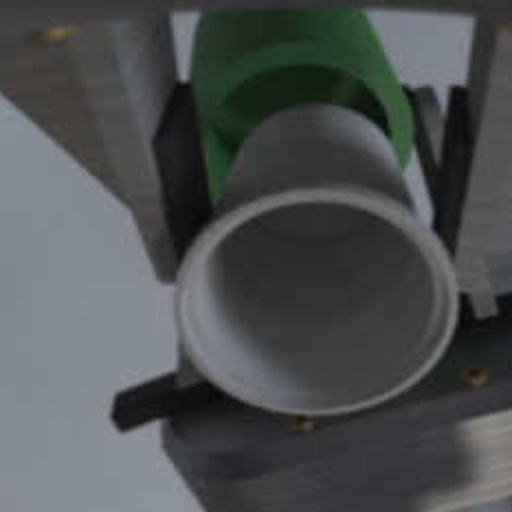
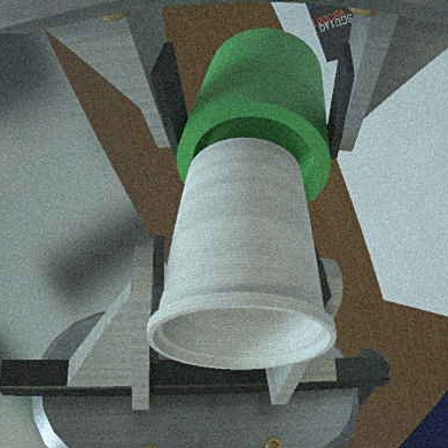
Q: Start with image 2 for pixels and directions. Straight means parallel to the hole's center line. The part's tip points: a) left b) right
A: a
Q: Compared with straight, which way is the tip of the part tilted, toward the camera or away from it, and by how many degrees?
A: Toward the camera, 6°
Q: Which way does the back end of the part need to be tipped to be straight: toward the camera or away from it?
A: The back end needs to be tipped toward the camera.
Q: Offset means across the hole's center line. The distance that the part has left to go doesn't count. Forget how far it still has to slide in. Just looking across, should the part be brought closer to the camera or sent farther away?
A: farther away
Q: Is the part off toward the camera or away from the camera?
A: toward the camera
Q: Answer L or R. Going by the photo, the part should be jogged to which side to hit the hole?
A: R
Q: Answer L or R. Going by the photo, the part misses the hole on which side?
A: L
